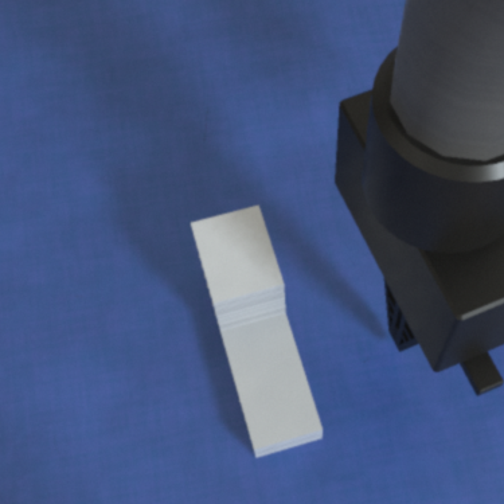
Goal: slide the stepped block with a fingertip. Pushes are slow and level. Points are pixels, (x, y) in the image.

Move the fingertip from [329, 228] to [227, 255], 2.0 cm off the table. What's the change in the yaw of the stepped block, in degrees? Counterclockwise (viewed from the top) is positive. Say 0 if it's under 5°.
20
